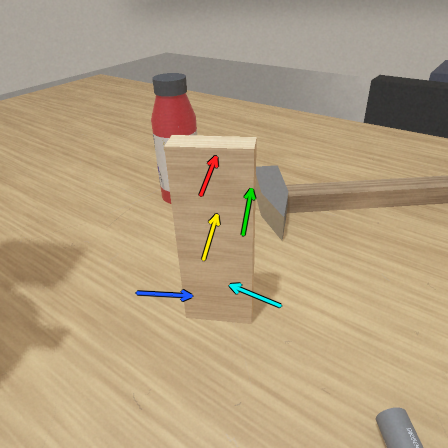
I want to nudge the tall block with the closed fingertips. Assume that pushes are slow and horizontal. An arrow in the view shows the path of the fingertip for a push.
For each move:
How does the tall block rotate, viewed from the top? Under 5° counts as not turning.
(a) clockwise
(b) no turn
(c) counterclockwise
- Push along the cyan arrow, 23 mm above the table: c
